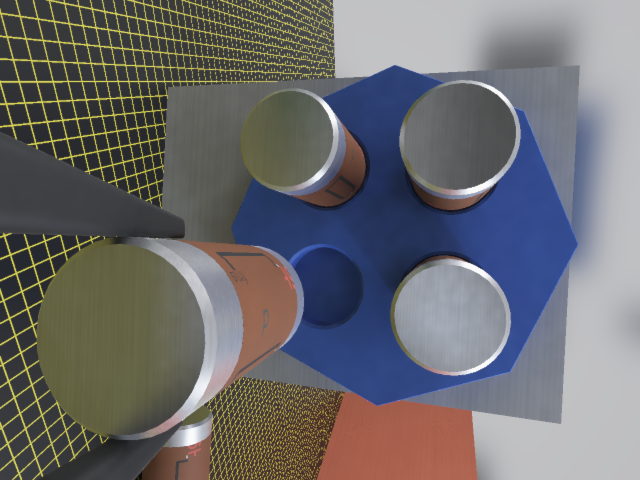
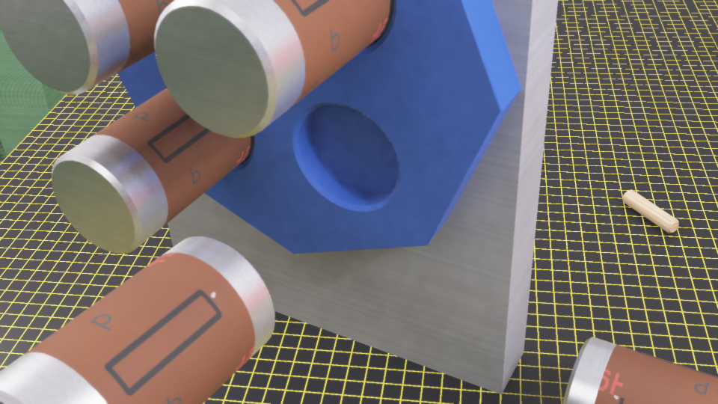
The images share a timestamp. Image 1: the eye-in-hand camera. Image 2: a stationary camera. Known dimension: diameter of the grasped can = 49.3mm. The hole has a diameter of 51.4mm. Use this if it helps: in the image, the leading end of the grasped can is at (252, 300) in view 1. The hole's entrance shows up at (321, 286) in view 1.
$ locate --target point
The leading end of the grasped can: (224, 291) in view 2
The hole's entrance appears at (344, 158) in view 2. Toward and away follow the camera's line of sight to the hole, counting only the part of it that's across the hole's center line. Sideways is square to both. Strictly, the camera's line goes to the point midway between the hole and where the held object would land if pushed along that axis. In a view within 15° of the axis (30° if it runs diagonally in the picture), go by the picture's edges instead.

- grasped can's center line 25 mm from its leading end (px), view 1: (229, 306)
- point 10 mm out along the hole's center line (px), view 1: (317, 288)
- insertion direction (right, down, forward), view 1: [0.26, 0.01, 0.96]
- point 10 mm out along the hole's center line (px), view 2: (333, 169)
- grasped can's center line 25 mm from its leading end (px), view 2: (179, 328)
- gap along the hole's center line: 89 mm
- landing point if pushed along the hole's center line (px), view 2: (343, 174)
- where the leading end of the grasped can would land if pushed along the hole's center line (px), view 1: (308, 283)

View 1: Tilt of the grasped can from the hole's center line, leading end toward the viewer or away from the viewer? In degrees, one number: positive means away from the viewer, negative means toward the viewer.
4.5

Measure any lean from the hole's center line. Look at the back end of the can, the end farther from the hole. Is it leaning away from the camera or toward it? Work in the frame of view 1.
Toward it

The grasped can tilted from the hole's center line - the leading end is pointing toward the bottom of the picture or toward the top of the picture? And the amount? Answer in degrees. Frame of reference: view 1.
0.0°

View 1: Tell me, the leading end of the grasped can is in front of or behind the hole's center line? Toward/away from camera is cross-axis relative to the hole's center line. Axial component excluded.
behind

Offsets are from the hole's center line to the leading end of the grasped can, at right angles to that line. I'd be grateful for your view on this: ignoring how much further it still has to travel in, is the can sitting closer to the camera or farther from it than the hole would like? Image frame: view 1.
farther

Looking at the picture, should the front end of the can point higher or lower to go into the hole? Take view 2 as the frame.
higher

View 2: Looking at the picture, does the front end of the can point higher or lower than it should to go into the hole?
lower

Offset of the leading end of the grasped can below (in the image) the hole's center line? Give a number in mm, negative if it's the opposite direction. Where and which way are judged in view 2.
4

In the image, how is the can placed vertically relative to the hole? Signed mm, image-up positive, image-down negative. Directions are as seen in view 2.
-4 mm
